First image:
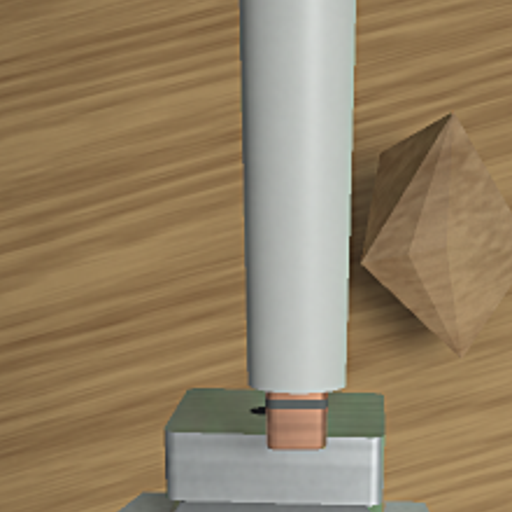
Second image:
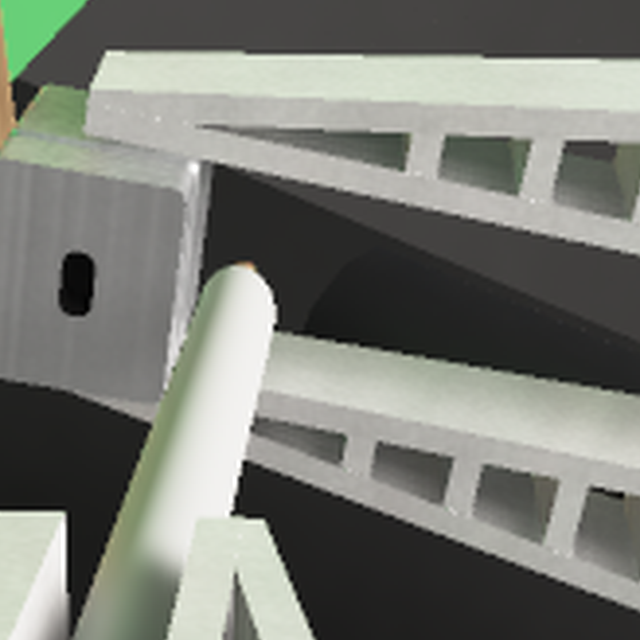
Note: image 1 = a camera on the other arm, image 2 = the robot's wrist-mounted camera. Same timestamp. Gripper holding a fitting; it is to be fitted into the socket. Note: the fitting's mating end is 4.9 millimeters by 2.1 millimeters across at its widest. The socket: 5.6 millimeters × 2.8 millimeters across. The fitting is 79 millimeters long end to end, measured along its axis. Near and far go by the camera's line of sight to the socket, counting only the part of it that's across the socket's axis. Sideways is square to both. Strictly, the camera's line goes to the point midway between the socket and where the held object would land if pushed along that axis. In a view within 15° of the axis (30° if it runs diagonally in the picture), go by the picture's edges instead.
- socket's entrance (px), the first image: (280,411)
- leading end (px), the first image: (296,446)
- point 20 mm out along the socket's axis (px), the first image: (280,183)
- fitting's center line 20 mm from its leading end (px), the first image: (297,190)
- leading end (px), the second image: (243,290)
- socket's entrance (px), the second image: (77,284)
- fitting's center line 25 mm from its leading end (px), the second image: (207,412)
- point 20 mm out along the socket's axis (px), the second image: (30,378)
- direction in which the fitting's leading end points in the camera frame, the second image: [0.03, -0.49, 0.87]
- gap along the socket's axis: 0.7 mm
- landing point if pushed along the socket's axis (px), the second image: (244,287)
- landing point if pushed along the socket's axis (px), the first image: (296,454)
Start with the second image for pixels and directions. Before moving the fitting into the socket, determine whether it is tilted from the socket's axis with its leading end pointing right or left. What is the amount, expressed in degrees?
0.0°
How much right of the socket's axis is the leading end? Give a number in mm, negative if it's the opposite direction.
12.7
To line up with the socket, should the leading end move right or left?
left
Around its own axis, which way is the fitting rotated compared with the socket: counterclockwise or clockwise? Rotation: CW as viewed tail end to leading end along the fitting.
counterclockwise
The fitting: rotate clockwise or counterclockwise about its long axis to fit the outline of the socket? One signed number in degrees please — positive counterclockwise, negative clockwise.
-7.5
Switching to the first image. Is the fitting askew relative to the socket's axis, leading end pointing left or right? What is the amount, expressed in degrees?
0.0°
